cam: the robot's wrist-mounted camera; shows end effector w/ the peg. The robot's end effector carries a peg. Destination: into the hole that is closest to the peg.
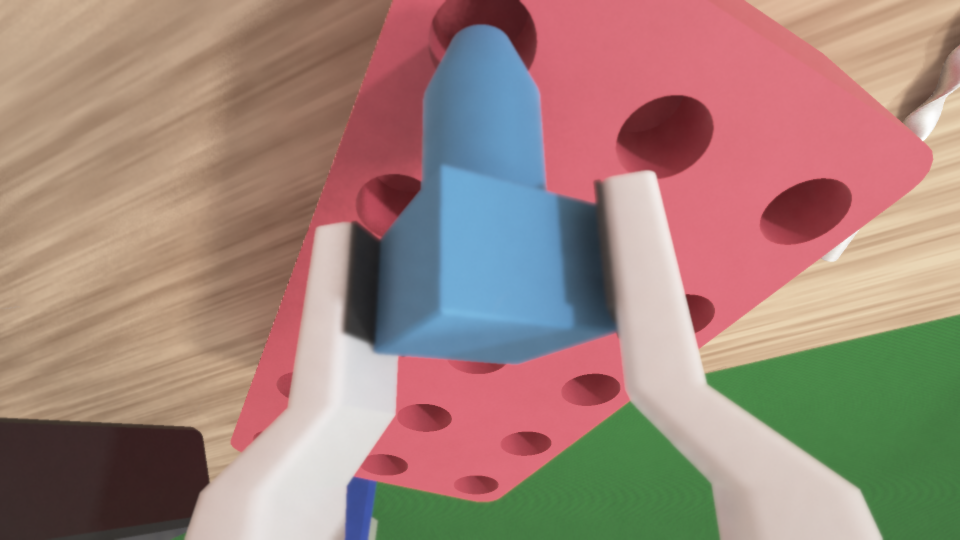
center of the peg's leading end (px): [480, 48]
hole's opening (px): [482, 45]
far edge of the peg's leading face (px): [480, 69]
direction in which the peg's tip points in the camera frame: [-0.02, -0.94, 0.35]
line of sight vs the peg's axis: 47°
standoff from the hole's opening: 3.3 mm
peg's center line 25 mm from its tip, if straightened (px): [480, 116]
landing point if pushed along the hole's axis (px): [480, 41]
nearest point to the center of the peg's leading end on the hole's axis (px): [482, 52]

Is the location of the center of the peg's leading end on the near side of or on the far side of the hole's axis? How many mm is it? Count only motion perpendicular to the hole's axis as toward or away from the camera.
near side, 0.7 mm

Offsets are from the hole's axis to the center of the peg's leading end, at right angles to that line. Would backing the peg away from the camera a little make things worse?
No

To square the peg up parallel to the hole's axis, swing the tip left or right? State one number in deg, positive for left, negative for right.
-1

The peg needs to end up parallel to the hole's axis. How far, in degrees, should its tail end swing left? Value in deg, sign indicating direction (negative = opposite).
+1

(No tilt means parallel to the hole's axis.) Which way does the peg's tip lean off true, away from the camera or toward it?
Toward

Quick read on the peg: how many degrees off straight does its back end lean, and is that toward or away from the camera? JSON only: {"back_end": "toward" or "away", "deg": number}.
{"back_end": "away", "deg": 25}
